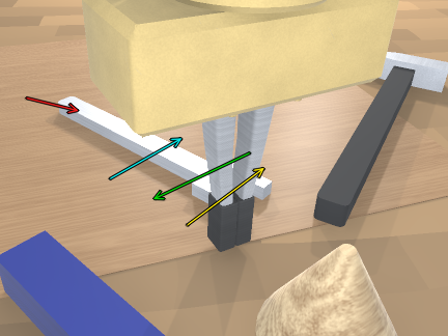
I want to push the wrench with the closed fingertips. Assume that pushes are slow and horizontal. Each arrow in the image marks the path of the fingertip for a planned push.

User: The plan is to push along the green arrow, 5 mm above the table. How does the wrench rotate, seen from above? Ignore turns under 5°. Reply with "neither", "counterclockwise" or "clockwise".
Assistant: clockwise
